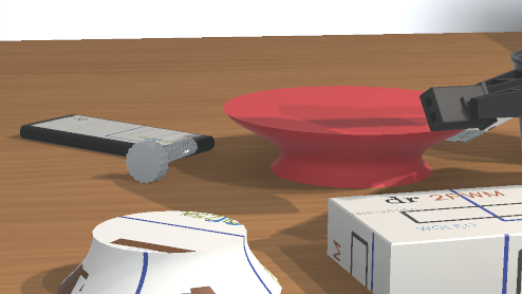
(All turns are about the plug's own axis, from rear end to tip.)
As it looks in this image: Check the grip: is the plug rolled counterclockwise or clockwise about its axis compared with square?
Counterclockwise
